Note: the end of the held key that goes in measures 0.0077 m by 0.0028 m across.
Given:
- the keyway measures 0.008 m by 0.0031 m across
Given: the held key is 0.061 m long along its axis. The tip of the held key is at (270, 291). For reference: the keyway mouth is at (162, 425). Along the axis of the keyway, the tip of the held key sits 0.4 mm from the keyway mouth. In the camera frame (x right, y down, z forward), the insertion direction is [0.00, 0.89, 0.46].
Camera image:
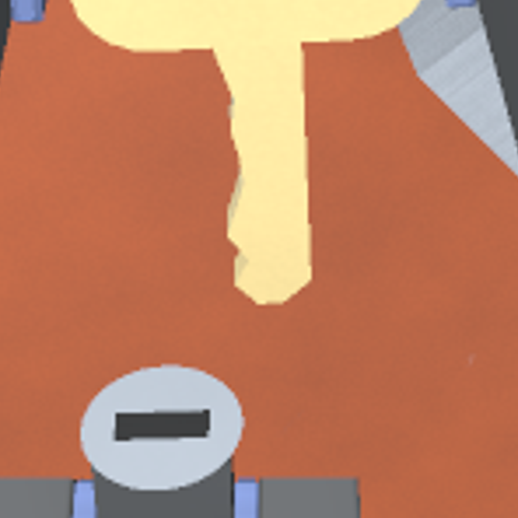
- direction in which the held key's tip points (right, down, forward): [0.02, 0.79, 0.61]
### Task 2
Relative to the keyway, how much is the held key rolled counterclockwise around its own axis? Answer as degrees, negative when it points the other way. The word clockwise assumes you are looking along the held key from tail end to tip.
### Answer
1
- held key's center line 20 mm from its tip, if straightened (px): (266, 116)
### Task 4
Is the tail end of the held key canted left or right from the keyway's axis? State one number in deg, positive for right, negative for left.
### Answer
-2
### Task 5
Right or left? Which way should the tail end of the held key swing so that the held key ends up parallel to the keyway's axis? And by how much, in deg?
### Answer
2° right
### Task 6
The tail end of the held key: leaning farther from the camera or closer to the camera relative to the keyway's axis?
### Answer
closer
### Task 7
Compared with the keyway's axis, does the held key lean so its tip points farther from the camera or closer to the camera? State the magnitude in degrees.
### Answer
10° farther
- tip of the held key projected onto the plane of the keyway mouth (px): (270, 294)
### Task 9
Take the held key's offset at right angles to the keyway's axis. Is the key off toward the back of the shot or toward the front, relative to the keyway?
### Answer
Toward the back
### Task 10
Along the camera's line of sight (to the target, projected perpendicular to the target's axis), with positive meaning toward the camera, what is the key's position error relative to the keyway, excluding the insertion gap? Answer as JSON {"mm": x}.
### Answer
{"mm": -15.2}
